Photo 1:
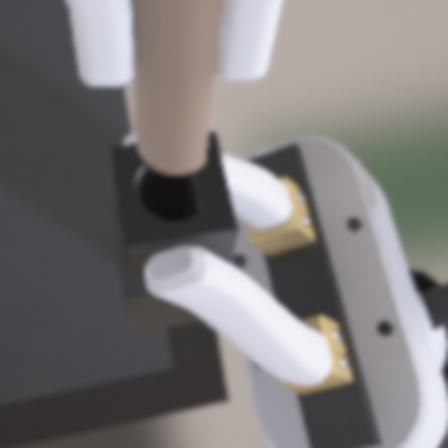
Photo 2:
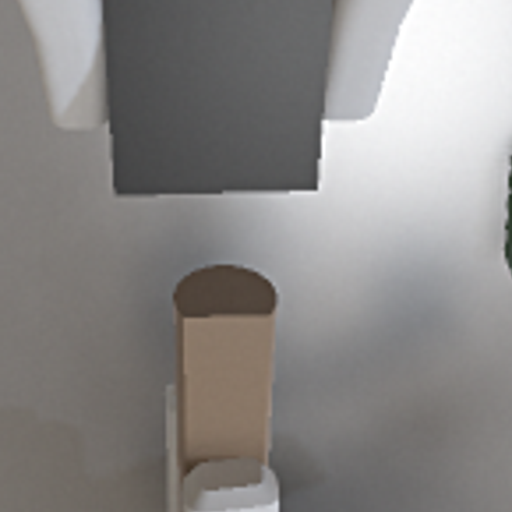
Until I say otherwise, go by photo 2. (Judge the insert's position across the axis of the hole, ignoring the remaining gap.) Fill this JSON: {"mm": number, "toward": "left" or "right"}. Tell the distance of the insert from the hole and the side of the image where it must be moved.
{"mm": 2.0, "toward": "left"}
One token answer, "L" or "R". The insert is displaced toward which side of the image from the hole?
R
